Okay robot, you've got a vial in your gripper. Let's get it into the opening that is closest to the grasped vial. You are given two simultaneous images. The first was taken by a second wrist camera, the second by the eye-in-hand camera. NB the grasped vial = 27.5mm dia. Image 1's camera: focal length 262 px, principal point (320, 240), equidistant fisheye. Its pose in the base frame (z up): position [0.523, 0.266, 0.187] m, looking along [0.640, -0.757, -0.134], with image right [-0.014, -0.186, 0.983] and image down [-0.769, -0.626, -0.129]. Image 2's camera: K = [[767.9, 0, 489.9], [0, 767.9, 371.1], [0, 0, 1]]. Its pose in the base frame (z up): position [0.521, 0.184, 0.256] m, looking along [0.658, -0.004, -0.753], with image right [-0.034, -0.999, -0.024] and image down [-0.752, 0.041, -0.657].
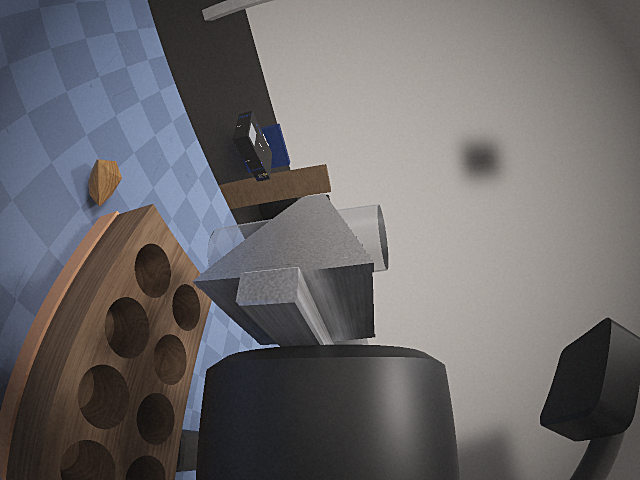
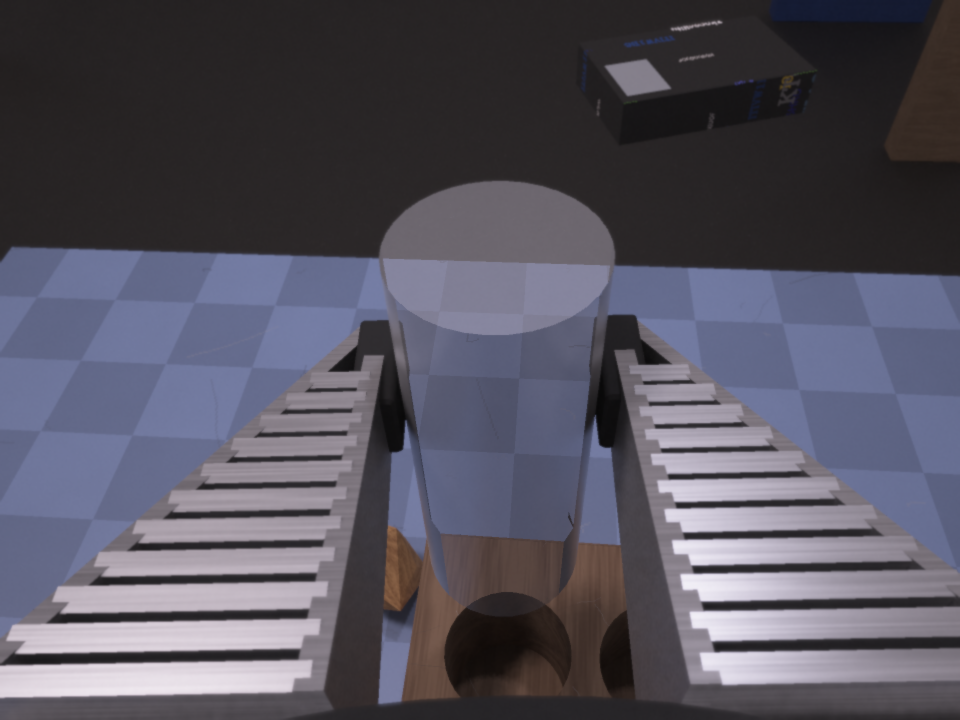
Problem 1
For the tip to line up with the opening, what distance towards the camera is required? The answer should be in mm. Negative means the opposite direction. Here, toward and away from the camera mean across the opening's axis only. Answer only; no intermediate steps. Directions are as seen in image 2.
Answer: 2.8

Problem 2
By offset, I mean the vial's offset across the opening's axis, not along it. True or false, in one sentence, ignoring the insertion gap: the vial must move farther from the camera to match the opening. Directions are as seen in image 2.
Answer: False, it must not move farther from the camera.

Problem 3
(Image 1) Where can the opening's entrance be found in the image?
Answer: (154, 270)

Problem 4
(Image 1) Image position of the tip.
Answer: (221, 257)

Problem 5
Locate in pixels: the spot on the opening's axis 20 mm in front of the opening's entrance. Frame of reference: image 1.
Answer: (181, 267)

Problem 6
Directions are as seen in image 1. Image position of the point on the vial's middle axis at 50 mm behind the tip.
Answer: (329, 244)

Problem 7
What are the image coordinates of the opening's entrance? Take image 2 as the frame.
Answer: (507, 651)

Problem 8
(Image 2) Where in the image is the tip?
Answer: (503, 548)

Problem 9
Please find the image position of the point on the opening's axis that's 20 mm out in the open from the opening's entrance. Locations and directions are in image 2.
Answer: (507, 615)

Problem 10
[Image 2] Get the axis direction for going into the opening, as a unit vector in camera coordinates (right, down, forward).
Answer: [0.02, 0.66, 0.75]

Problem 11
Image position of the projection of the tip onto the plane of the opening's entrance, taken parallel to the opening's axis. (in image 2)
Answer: (505, 640)

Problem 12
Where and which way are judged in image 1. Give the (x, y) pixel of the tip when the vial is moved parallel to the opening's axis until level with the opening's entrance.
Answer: (155, 265)
